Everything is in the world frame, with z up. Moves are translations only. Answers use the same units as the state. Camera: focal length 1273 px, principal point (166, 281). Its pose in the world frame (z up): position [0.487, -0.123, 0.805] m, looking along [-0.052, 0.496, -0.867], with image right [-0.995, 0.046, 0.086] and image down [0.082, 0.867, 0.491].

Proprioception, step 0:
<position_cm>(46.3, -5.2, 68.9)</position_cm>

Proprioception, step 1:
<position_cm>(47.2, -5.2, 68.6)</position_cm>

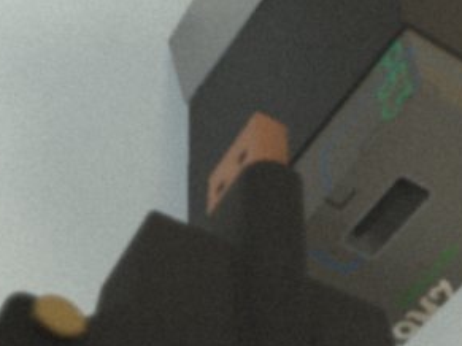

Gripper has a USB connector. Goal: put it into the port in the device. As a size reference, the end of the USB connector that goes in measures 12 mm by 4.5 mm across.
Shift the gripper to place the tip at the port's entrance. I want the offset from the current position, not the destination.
(-1.8, 1.1, 0.0)
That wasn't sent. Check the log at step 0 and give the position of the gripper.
(46.3, -5.2, 68.9)
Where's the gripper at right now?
(47.2, -5.2, 68.6)
